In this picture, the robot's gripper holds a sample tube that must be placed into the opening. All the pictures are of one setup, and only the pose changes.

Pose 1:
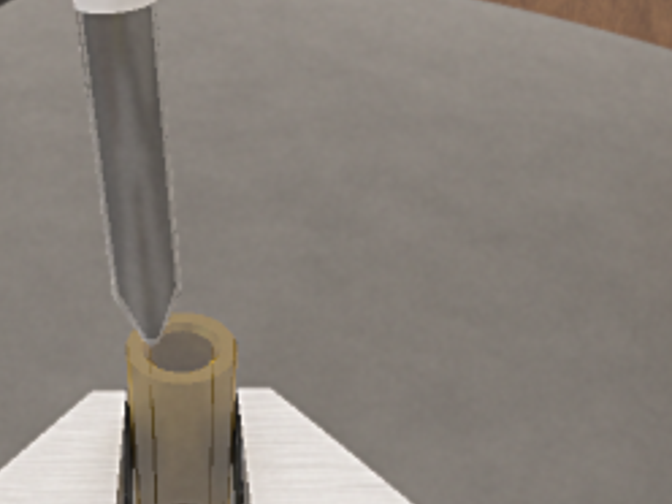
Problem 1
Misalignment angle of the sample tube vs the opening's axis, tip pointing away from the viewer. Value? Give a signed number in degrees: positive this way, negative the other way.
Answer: -3
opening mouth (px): [181, 346]

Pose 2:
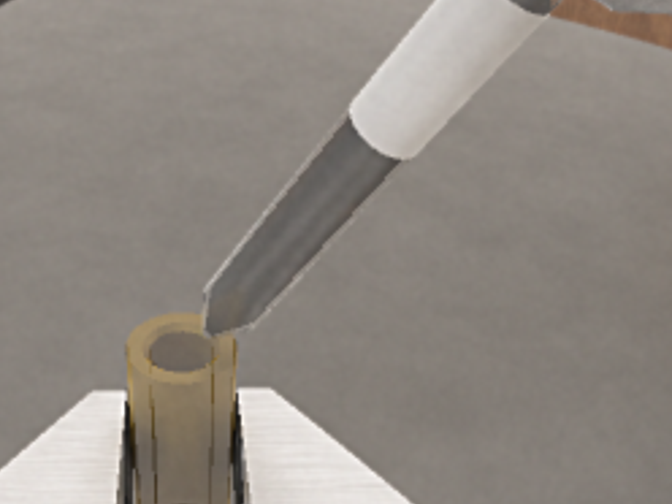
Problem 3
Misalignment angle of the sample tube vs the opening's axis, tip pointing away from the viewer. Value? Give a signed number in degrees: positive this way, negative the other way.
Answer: +19
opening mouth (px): [181, 346]

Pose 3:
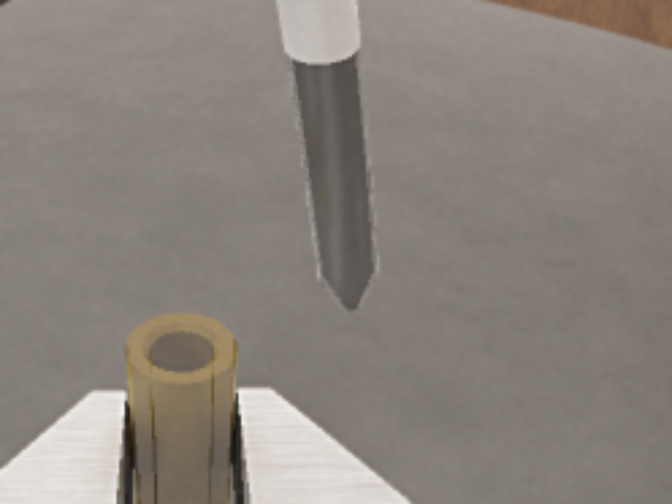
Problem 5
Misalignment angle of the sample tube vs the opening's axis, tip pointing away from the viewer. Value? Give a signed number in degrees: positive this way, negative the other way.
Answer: +10
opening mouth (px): [181, 346]

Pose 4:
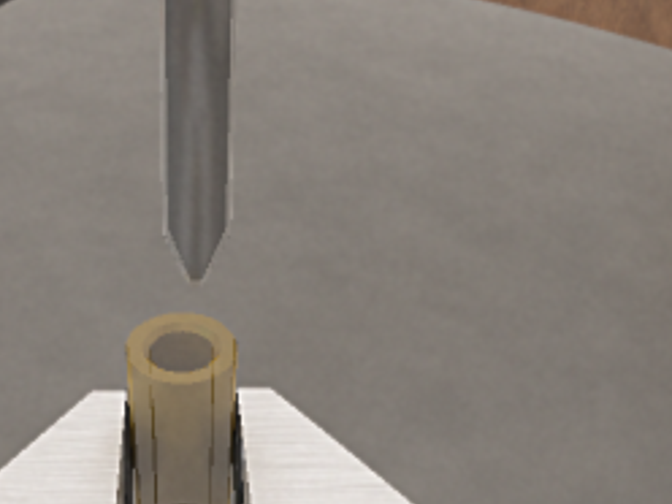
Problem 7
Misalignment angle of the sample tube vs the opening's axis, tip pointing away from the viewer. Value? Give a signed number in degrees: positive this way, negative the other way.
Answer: -2
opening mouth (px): [181, 346]

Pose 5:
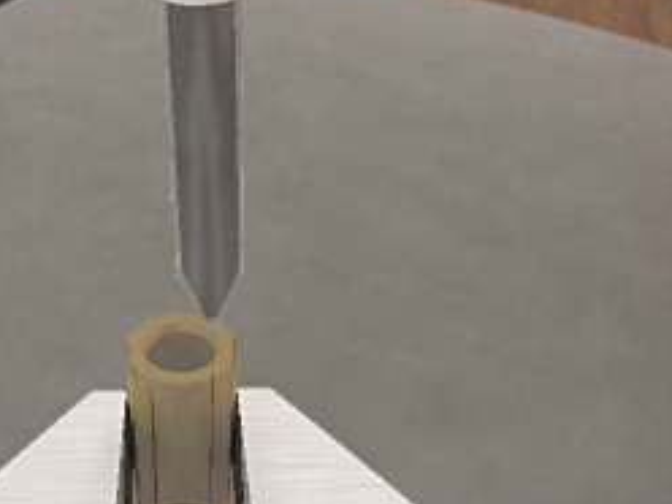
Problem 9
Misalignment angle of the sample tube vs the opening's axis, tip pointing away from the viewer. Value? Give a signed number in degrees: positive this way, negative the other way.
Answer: 0
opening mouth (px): [181, 346]

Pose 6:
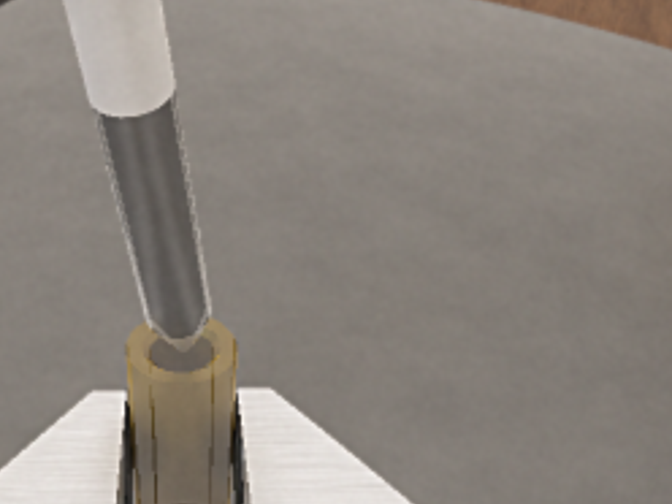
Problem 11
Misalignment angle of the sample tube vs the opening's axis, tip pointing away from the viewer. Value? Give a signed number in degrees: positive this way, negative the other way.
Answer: +15
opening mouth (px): [181, 346]

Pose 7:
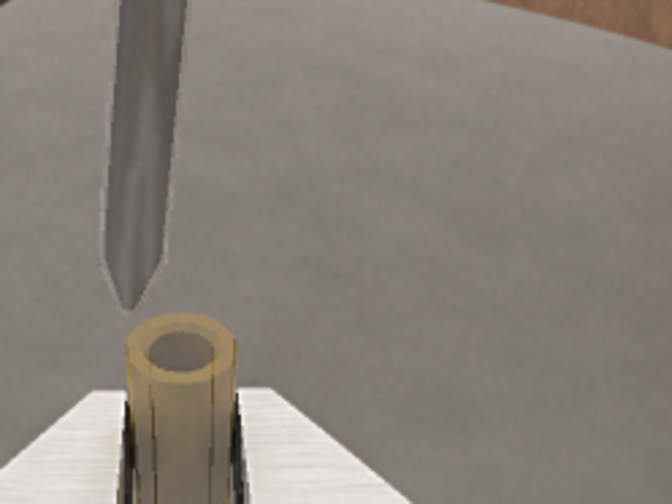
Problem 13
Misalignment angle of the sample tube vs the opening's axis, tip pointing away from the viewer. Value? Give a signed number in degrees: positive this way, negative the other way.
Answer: -6
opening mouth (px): [181, 346]

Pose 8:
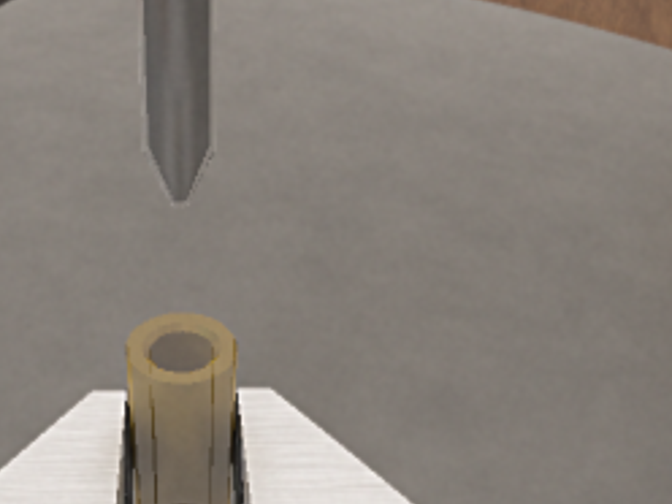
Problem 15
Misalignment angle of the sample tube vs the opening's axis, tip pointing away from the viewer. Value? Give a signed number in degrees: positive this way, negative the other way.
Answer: 0
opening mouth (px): [181, 346]
